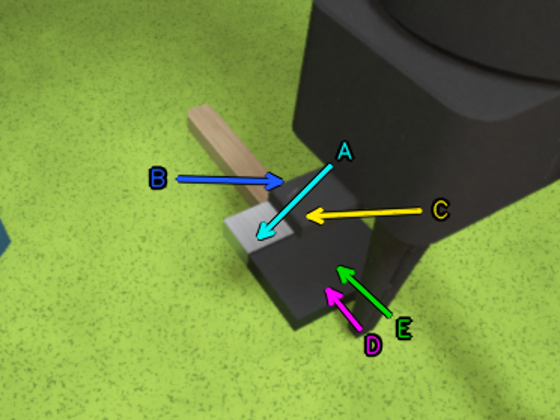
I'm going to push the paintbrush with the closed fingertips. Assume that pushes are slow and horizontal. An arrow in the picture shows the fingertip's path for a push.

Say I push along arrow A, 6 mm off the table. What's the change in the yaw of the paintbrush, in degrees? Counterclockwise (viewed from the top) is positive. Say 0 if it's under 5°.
13
